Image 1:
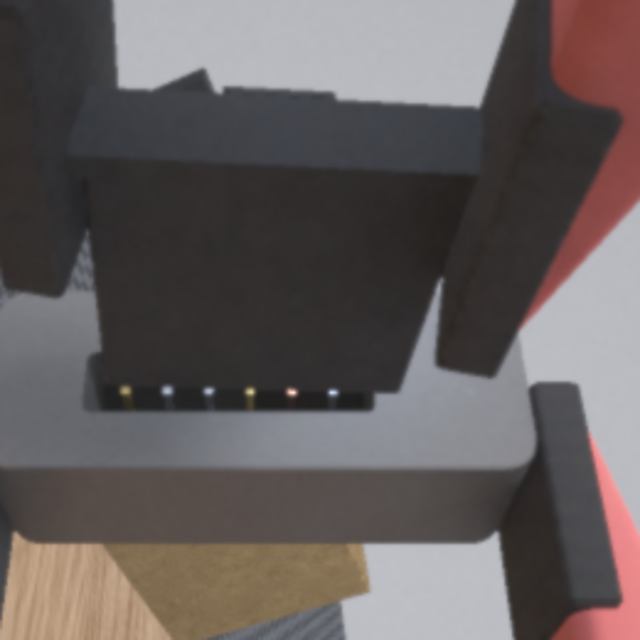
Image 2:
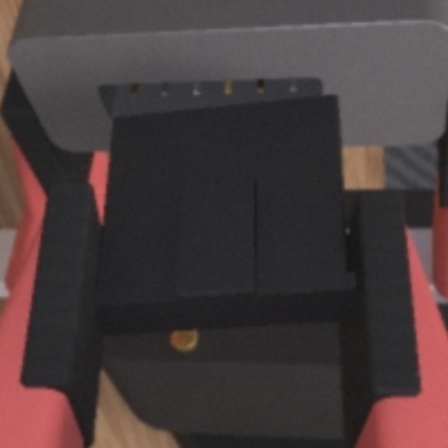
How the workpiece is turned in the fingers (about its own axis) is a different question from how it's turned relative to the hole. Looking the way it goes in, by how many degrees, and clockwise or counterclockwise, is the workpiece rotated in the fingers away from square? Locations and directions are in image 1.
It's rotated 11° counterclockwise away from square.
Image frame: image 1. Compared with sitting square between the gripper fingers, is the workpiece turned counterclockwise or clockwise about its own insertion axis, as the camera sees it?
Counterclockwise
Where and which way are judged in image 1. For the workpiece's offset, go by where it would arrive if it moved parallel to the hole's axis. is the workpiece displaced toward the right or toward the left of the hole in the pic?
toward the right
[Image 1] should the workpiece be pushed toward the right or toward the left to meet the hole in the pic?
toward the left
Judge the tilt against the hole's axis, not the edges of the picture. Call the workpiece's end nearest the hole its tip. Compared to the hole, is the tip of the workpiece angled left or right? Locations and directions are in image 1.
Left.
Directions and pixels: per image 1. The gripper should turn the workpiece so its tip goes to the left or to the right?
So the tip goes to the right.
